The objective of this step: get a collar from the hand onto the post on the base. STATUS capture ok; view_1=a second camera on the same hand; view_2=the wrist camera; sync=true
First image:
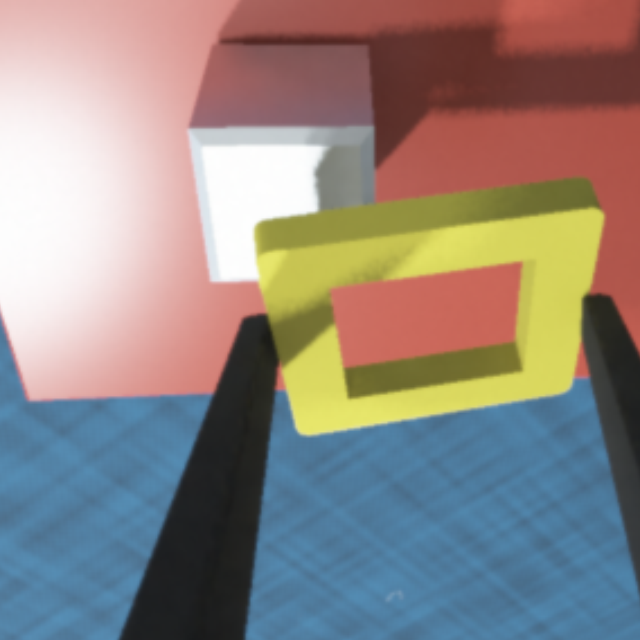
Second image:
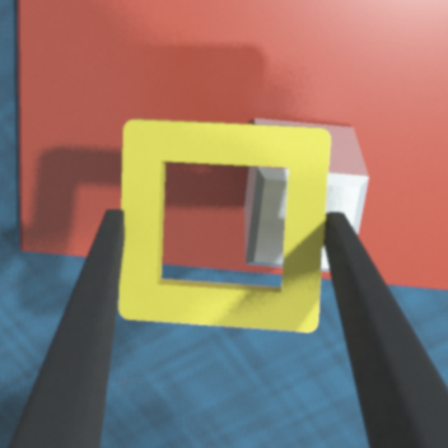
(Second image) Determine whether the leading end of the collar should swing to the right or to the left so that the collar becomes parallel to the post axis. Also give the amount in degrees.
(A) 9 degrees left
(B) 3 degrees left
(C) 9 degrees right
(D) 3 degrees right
B
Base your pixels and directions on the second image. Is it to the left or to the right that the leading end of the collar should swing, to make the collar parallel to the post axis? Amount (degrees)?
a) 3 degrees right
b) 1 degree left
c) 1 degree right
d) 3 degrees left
d
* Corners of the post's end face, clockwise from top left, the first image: (202,147), (360,145), (364,273), (221,277)
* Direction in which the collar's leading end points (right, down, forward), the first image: [-0.20, -0.80, 0.56]
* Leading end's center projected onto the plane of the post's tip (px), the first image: (421,245)
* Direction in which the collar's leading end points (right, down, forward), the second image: [0.12, -0.19, 0.97]
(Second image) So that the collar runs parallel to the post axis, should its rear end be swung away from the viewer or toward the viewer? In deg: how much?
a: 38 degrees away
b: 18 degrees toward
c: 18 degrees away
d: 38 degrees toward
c
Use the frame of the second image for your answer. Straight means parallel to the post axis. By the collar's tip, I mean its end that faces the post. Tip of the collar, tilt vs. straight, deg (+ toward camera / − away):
-18°
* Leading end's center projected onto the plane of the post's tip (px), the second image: (224,194)
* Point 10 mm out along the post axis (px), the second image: (308,245)
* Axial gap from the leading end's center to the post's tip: 15.0 mm
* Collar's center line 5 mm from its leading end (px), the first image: (434,329)
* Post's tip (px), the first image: (288,214)
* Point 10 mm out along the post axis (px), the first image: (285,249)
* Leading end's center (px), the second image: (223,223)
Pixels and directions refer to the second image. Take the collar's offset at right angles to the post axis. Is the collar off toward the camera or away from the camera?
toward the camera
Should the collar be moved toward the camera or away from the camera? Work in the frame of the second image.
away from the camera
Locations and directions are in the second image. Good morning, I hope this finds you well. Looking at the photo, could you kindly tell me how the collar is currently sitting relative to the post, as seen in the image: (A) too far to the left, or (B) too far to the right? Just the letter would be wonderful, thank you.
A
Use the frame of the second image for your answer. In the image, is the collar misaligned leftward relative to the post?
Yes
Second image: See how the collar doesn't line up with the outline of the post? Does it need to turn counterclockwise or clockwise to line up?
clockwise
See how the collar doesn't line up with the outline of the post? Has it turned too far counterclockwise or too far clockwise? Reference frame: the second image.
counterclockwise
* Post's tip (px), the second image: (305,225)
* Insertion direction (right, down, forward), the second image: [0.05, -0.48, 0.88]
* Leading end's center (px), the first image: (428,301)
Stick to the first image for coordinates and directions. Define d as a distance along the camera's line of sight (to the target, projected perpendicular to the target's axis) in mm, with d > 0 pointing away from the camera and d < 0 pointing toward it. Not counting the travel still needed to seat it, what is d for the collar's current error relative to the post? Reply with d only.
5.9
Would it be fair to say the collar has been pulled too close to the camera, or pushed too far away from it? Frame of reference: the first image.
pushed
